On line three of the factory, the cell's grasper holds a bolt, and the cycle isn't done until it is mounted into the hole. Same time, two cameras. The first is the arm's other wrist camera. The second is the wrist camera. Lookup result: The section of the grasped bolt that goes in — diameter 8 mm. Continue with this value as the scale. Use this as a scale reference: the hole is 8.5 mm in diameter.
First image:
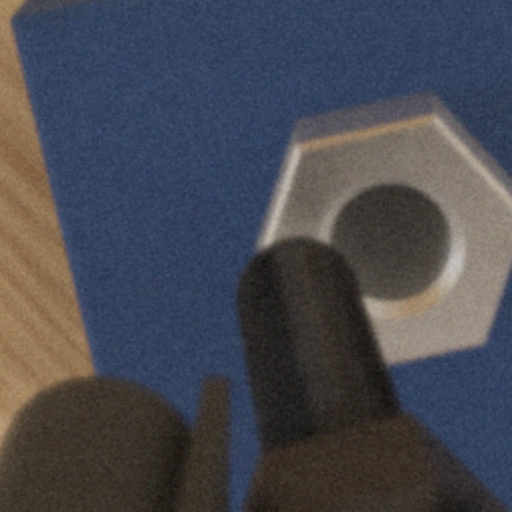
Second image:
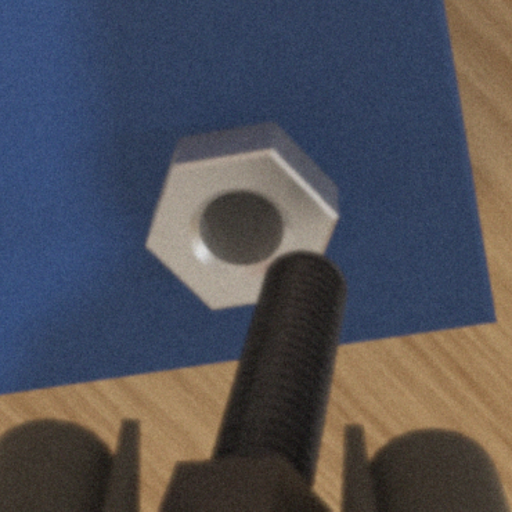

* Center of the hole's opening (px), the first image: (391, 247)
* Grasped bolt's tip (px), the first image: (295, 292)
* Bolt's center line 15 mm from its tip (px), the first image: (324, 402)
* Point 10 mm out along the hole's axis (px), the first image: (396, 305)
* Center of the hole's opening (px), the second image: (241, 233)
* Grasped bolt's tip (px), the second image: (305, 285)
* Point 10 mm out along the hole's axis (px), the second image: (234, 293)
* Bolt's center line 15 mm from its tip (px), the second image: (281, 389)
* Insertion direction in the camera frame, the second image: [0.05, -0.36, 0.93]
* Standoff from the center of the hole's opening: 8 mm
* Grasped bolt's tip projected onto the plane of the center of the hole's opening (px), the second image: (306, 236)
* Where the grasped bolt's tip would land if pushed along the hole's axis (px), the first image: (298, 246)

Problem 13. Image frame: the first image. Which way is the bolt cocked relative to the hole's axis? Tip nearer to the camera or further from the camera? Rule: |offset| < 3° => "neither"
neither

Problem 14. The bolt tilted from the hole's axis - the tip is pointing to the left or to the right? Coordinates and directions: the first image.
Left

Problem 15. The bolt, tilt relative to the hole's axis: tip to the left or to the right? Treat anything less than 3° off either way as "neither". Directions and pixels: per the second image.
Right
